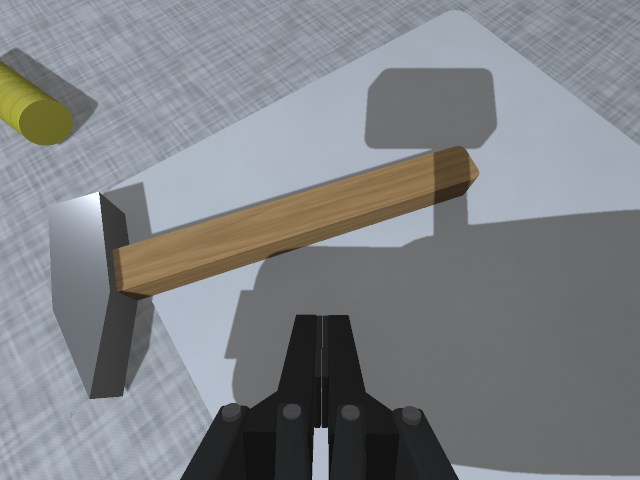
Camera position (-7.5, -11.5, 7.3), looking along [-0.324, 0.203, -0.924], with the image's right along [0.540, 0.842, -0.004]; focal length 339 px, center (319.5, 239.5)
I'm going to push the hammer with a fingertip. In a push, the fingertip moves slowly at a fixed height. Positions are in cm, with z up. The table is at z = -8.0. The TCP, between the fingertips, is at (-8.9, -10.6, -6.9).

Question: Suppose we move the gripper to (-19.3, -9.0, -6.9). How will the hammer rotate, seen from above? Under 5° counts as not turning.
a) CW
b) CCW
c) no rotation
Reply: b

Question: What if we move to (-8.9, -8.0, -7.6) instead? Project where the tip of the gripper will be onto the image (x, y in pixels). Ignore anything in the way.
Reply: (370, 306)
